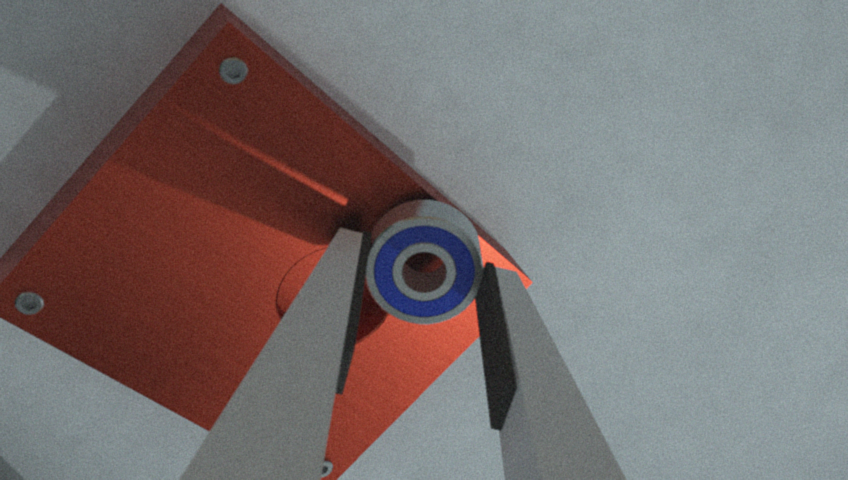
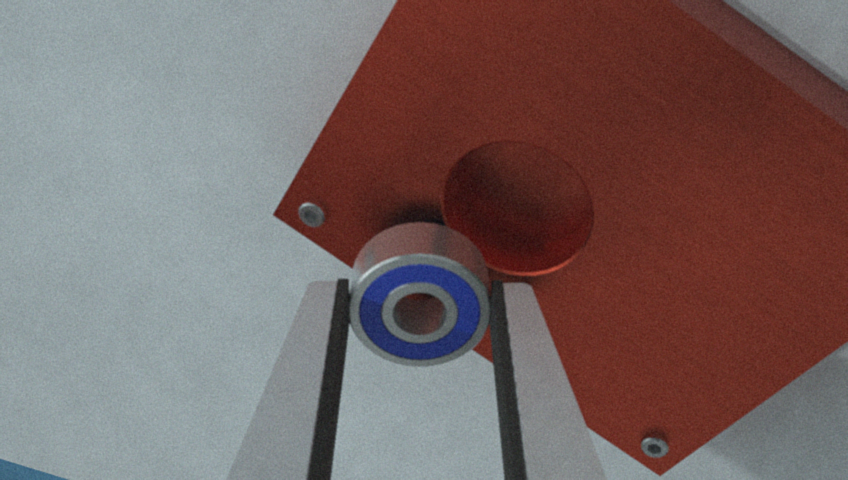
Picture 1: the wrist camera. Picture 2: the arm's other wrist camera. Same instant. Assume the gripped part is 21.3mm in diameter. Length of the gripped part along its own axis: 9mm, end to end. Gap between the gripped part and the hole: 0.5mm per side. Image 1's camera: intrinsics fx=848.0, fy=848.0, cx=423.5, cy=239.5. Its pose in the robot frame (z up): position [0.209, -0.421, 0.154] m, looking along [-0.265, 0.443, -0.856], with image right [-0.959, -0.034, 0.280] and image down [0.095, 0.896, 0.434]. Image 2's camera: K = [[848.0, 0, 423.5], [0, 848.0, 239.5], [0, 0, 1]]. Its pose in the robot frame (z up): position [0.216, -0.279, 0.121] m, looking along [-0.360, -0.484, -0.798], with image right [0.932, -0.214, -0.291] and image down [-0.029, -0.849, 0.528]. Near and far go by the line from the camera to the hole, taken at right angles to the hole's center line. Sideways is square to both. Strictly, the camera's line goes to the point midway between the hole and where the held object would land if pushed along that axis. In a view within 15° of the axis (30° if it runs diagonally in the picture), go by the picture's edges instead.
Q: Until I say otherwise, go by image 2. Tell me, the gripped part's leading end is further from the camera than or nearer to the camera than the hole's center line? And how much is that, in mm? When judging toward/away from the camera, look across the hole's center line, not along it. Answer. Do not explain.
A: Further, 17 mm
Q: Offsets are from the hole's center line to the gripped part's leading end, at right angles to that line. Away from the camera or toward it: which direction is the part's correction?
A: Toward the camera.
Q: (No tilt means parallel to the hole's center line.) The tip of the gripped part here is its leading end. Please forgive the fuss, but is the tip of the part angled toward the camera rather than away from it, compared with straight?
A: No
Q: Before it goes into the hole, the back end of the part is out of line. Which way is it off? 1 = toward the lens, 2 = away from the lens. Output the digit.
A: 1
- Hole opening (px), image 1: [335, 299]
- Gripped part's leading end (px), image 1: [424, 253]
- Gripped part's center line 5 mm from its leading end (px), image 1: [424, 264]
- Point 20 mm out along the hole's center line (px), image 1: [358, 357]
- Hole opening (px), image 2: [515, 211]
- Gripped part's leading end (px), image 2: [420, 279]
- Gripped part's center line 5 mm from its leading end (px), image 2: [419, 299]
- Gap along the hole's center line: 3 mm
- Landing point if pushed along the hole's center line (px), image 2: [426, 268]
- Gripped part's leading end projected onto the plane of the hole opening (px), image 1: [419, 245]
